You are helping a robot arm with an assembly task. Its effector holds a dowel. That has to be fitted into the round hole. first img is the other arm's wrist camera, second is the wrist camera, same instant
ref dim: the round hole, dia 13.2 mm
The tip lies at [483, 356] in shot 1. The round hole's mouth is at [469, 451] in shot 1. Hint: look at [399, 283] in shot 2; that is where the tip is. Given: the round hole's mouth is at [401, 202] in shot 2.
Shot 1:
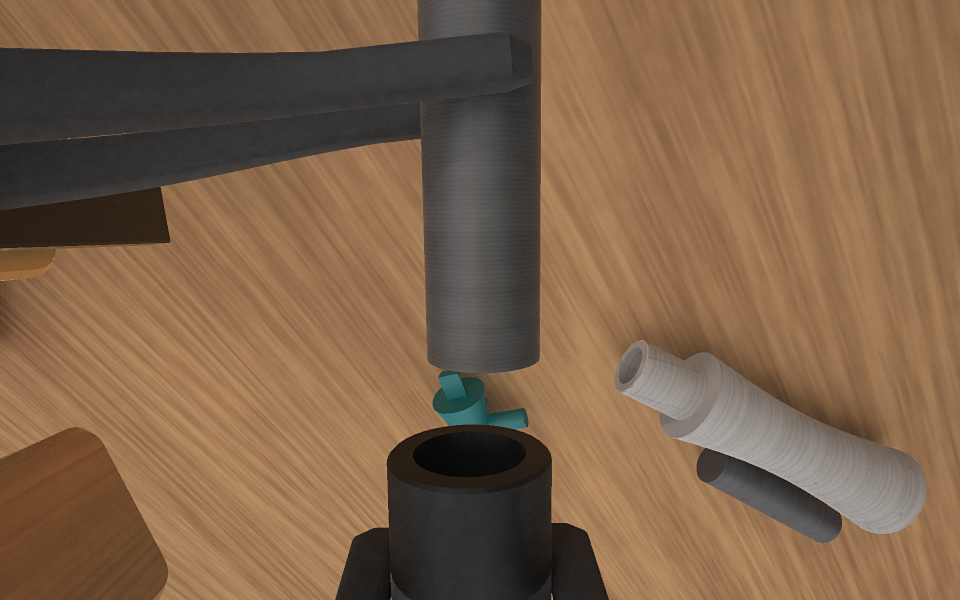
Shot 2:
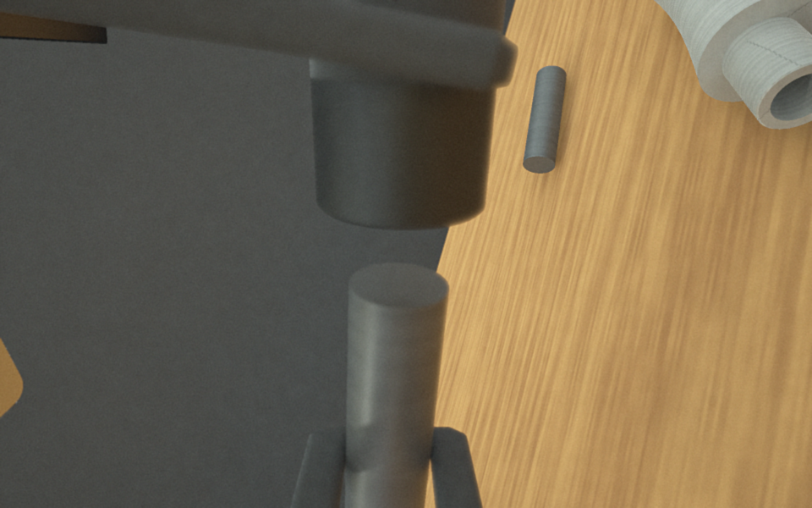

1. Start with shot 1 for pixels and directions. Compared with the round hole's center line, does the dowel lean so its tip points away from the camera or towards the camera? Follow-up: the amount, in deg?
2.0 deg away

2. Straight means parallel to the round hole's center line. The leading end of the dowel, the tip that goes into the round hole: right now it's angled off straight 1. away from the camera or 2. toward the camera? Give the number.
1
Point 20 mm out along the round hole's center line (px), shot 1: [466, 282]
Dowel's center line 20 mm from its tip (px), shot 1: [481, 179]
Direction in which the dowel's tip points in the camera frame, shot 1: [0.01, 0.99, 0.15]
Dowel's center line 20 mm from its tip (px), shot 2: [391, 406]
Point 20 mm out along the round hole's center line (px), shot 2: [397, 347]
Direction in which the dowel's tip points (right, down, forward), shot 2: [0.06, -0.92, -0.38]
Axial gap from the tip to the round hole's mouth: 11 mm
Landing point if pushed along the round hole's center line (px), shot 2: [401, 198]
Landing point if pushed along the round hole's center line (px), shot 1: [484, 451]

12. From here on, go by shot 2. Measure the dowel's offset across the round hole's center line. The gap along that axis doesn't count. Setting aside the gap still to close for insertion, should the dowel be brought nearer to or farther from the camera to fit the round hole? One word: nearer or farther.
nearer

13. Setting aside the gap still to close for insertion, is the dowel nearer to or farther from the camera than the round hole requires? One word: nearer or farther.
farther
